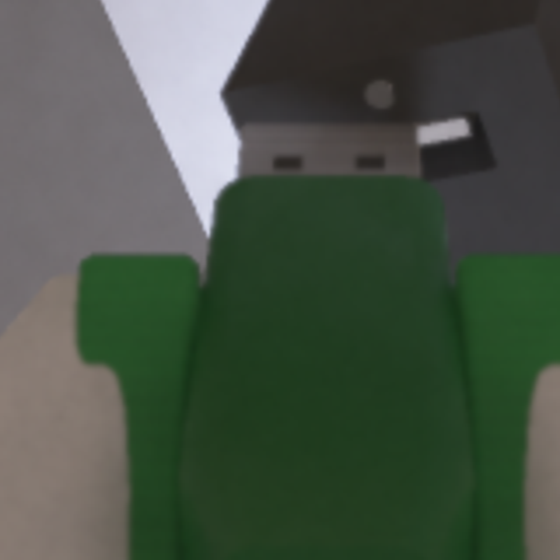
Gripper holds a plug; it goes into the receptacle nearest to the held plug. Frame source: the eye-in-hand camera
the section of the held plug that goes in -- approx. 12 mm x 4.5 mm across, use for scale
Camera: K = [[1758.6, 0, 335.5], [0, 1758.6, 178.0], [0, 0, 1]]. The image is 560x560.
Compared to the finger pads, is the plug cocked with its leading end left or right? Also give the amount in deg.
0°

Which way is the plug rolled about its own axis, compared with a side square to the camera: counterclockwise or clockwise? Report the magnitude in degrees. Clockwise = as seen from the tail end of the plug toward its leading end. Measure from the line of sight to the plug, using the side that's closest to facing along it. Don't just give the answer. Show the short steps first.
Across its leading end, its midline runs from [241, 152] to [417, 152]
Square to the camera, that would run from [241, 152] to [417, 153]
So it's rolled about 0°
So: 0°

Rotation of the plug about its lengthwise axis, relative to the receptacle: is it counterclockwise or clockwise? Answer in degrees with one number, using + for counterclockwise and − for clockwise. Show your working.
Across its leading end, its midline runs from [241, 152] to [417, 152]
Matched to the receptacle, that would run from [247, 178] to [412, 126]
So it's rolled about 19° clockwise
So: -19

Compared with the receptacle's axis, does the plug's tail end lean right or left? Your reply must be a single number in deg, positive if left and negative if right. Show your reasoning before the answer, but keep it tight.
Leading end at [329, 152]
30 mm back along its center line: [327, 412]
If it were straight, that would be at [215, 439]
The difference has a component of 95.6 px right
At about 18.54 px/mm, that's 95.6 / 18.54 = 5.2 mm
Its tail end leans asin(5.2 / 30) = 10° that way, so its leading end points left
So: -10

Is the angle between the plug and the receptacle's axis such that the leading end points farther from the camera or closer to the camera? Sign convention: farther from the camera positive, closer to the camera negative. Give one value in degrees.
+8

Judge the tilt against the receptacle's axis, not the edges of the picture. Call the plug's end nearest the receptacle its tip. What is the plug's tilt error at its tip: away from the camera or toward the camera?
The tip is off by 8° away from the camera.

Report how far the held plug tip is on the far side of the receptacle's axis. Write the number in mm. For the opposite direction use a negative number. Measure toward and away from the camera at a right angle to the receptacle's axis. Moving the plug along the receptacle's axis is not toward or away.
-0.3

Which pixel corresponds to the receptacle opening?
[404, 156]

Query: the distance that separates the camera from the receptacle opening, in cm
12.3 cm

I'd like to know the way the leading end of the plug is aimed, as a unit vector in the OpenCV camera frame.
[0.00, -0.48, 0.88]

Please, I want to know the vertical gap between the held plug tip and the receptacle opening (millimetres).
3.2 mm

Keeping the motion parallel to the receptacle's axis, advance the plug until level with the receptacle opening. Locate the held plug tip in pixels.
[338, 128]

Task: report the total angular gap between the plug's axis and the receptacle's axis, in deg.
13°
